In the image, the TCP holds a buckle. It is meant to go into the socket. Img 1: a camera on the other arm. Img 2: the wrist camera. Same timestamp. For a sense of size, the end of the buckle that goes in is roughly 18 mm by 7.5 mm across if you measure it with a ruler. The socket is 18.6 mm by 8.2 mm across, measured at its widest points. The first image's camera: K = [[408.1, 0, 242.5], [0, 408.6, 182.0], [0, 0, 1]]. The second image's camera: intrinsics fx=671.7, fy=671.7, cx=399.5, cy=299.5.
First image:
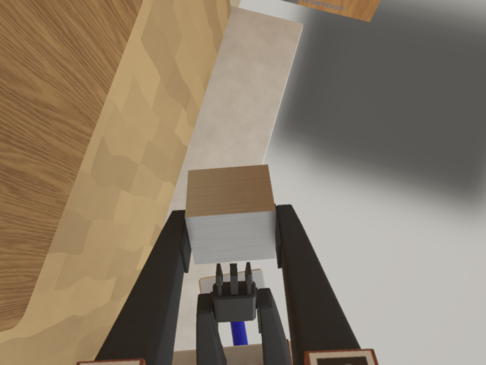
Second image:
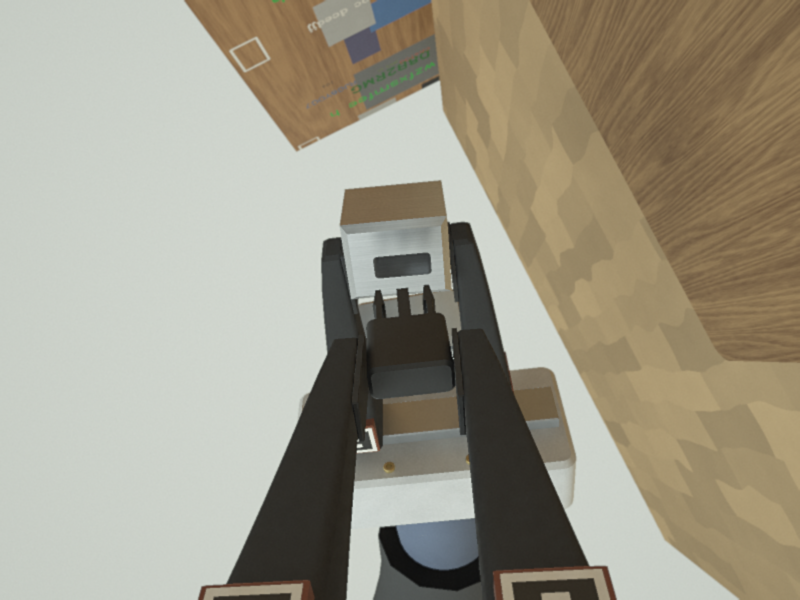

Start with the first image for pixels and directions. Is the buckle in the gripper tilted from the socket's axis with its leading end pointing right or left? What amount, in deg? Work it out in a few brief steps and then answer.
Leading end at (233, 268)
30 mm back along its center line: (234, 304)
If it were straight, that would be at (237, 303)
The difference has a component of 2.4 px left
At about 1.91 px/mm, that's 2.4 / 1.91 = 1.3 mm
Its tail end leans asin(1.3 / 30) = 2° that way, so its leading end points right
=> Right, 2°

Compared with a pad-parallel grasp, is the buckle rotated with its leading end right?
Yes

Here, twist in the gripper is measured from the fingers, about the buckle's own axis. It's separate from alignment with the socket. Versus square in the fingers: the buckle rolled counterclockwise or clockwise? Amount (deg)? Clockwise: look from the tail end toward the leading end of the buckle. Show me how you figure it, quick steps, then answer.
Across its leading end, its midline runs from (216, 269) to (250, 268)
Square in the fingers, that would run from (216, 269) to (250, 268)
So it's rolled about 0°
=> 0°
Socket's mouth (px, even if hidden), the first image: (230, 242)
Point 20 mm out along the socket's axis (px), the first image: (233, 269)
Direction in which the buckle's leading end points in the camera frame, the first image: [-0.01, -0.75, -0.66]
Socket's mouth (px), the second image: (402, 265)
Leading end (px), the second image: (403, 297)
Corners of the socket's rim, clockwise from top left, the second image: (372, 257), (430, 252), (432, 273), (375, 279)
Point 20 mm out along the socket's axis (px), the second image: (403, 299)
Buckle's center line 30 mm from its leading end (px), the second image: (409, 359)
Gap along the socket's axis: 19.2 mm
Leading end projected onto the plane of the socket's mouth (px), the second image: (402, 265)
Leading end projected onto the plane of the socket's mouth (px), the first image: (230, 242)
